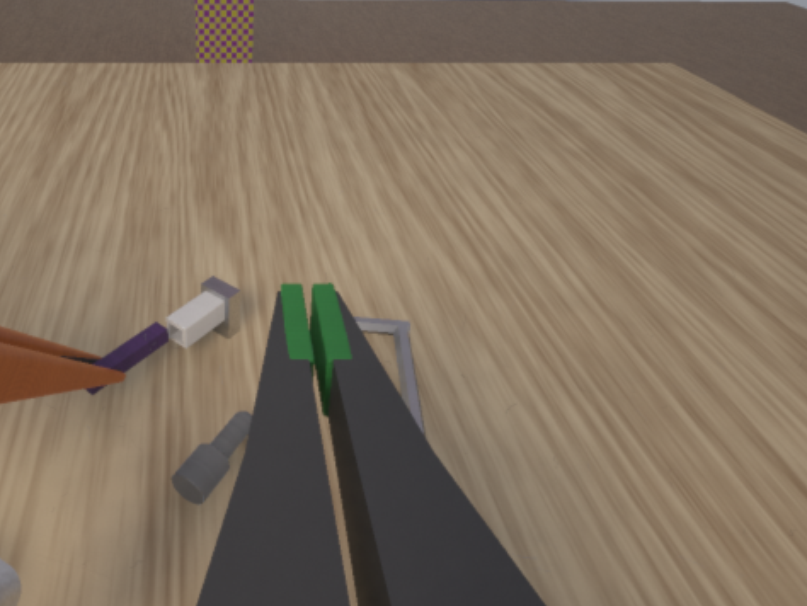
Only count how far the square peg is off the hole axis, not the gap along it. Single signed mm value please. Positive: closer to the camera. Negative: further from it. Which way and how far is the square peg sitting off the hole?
-3
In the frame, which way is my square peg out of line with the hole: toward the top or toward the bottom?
top
